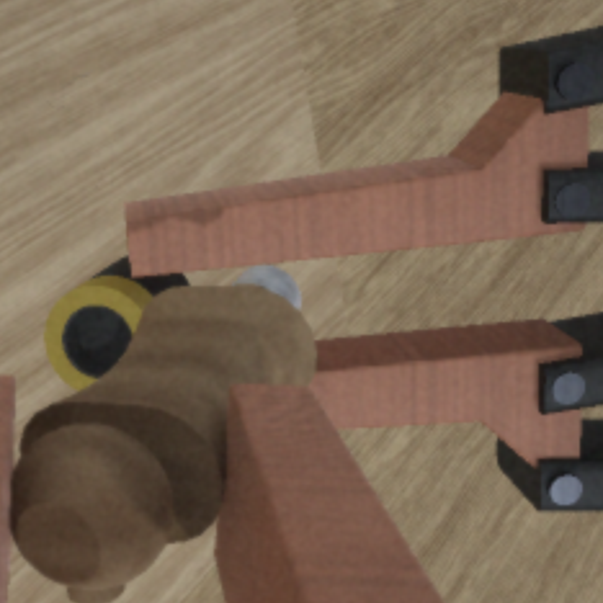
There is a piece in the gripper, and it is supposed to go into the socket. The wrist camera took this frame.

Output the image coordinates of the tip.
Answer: (268, 296)
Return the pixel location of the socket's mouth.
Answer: (97, 342)
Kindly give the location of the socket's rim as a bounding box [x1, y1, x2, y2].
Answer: [64, 307, 131, 375]
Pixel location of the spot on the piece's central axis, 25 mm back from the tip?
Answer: (192, 385)
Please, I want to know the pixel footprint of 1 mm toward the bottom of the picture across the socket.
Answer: 7.0
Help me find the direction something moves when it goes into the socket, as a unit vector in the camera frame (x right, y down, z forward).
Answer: [0.33, -0.36, 0.87]
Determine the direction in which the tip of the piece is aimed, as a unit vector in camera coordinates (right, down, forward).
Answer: [0.43, -0.50, 0.75]
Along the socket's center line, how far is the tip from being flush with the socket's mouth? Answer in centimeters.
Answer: 1.2 cm
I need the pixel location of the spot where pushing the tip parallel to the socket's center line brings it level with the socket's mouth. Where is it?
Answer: (288, 275)
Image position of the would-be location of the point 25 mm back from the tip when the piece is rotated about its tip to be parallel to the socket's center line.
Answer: (219, 349)
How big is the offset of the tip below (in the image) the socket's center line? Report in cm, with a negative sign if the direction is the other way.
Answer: -1.1
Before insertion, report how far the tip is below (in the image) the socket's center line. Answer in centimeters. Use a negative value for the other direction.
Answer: -1.1
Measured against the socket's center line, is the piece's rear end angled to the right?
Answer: no
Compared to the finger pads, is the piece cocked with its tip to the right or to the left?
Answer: right
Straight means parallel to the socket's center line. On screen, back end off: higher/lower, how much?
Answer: Lower, 10°
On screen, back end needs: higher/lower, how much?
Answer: Higher, 10°
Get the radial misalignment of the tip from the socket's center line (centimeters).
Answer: 2.8
